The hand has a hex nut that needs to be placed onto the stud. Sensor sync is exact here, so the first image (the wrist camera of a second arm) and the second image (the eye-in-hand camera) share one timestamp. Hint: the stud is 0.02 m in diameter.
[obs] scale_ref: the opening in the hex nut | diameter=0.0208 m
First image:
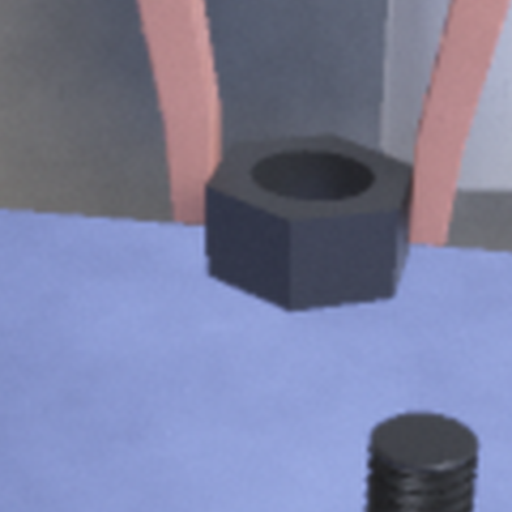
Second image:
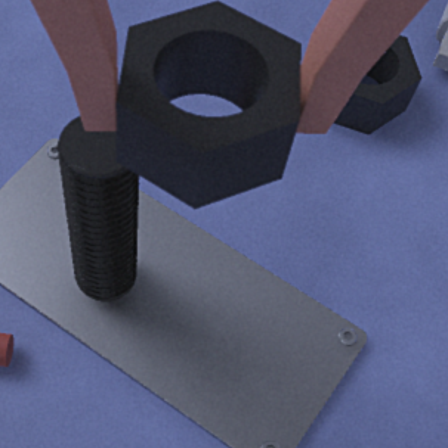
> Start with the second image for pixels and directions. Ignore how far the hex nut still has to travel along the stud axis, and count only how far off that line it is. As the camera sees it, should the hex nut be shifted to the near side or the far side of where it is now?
the far side
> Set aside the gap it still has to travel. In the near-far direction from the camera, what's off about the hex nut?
It's too near the camera.
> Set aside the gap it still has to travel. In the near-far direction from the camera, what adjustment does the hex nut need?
Move it farther from the camera.
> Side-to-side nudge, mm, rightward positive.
-22.2 mm
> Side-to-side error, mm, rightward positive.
22.2 mm
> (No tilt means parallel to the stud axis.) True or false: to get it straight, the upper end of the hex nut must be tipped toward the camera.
True
